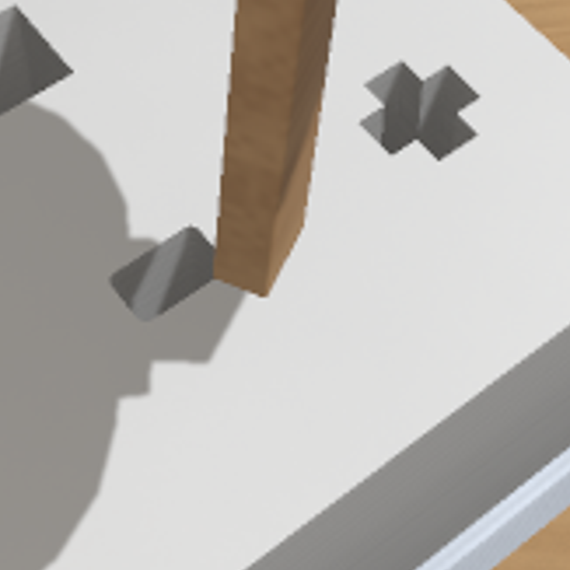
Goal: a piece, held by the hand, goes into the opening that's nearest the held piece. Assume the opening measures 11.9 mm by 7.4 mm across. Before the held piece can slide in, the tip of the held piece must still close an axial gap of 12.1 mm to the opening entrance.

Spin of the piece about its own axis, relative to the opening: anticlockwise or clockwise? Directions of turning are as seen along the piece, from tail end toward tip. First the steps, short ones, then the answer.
Across its tip, its midline runs from (235, 242) to (282, 260)
Matched to the opening, that would run from (243, 234) to (274, 269)
So it's rolled about 30° anticlockwise
Answer: anticlockwise

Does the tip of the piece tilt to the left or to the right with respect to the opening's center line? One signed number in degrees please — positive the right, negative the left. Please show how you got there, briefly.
Tip at (258, 251)
30 mm back along its center line: (281, 61)
If it were straight, that would be at (253, 79)
The difference has a component of 29.4 px to the right
At about 10.98 px/mm, that's 29.4 / 10.98 = 2.7 mm
Its tail end leans asin(2.7 / 30) = 5° that way, so its tip points to the left
Answer: -5

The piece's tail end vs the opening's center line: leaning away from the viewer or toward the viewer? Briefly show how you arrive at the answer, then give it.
If it were straight, the piece would be seen about 31° from end-on
It's seen about 35° from end-on
Its tail end leans 35 - 31 = 4° away from the viewer, so its tip points toward the viewer
Answer: away

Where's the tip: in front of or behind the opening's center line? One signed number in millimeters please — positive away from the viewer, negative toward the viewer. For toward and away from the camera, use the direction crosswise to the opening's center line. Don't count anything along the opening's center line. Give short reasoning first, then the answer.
Tip at (258, 251), opening at (168, 273)
Gap along the axis ≈ 12.1 mm
Pushed straight in, it lands at (260, 308)
Its miss has a component of 43.6 px toward the viewer
Scale that way ≈ 7.96 px/mm
Offset = 43.6 / 7.96 = 5.5 mm
Answer: -5.5

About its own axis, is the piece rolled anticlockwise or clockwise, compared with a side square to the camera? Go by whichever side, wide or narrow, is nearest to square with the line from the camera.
clockwise
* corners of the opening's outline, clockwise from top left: (105, 278), (192, 222), (231, 267), (143, 325)
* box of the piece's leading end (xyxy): [216, 208, 299, 296]
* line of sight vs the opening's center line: 30 deg
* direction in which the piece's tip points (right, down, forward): [-0.10, 0.69, 0.72]
